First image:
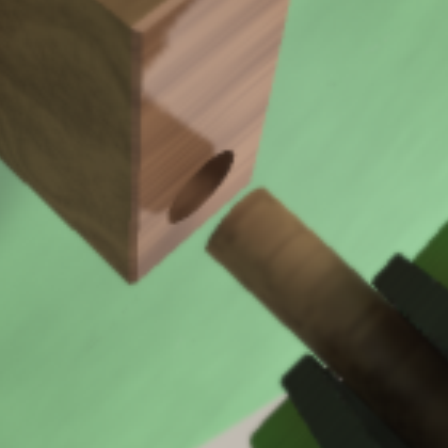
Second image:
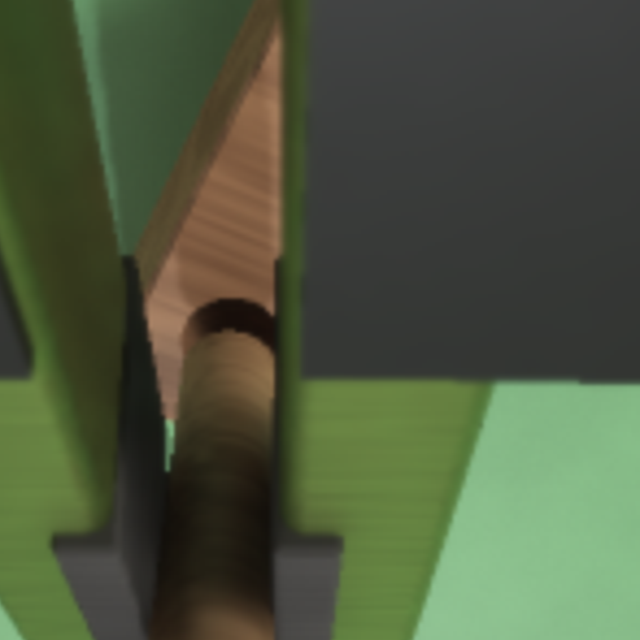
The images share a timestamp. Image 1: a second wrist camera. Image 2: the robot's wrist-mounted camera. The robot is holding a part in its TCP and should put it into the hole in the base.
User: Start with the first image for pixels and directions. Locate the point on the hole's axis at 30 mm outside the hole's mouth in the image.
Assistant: [378, 353]
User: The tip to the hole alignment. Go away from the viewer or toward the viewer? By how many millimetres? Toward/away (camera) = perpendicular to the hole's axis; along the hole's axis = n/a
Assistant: 0.5 mm toward
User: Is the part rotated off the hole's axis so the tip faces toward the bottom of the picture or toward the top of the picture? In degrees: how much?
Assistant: 0°
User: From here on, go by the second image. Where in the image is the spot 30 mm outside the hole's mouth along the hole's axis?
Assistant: [222, 495]
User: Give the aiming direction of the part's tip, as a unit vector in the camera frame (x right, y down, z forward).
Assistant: [-0.01, -0.61, 0.79]
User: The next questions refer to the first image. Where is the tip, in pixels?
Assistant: [235, 219]
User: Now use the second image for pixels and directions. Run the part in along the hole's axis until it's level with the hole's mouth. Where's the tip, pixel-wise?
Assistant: [231, 346]
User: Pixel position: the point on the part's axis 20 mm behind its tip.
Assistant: [222, 475]
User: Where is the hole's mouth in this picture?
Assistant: [232, 342]
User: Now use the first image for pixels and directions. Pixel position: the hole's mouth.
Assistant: [201, 187]
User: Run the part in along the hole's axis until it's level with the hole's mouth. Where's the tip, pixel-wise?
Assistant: [201, 188]
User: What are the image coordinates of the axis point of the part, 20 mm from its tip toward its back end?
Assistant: [354, 330]
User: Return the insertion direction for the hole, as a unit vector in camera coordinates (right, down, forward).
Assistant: [-0.65, -0.67, 0.35]
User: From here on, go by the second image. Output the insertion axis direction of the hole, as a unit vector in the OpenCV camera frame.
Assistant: [-0.01, -0.61, 0.79]
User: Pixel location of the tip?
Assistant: [229, 372]
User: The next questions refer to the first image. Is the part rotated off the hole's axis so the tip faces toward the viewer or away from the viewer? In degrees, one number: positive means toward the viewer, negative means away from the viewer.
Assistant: 0
